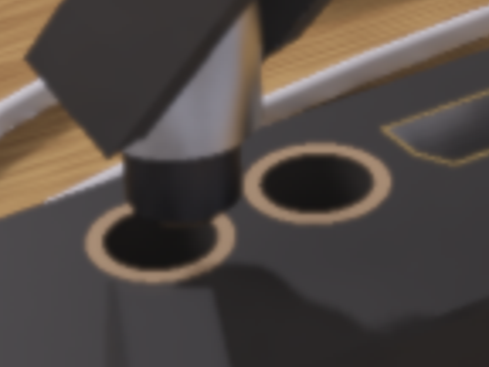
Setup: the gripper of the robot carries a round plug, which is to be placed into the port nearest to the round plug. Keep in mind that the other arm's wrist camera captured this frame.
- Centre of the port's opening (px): [160, 238]
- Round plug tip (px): [184, 205]
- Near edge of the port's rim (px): [162, 272]
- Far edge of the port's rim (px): [157, 206]
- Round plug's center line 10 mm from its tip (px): [180, 141]
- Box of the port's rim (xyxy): [101, 206, 218, 272]
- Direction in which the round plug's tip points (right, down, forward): [0.10, 0.85, 0.51]
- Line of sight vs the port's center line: 56 deg
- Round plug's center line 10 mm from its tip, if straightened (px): [179, 141]
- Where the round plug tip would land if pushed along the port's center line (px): [187, 253]
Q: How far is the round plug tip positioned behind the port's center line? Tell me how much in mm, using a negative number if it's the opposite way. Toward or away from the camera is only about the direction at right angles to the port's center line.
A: -4
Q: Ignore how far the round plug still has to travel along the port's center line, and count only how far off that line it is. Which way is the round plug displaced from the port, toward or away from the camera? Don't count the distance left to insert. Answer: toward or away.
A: toward
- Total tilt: 1 deg
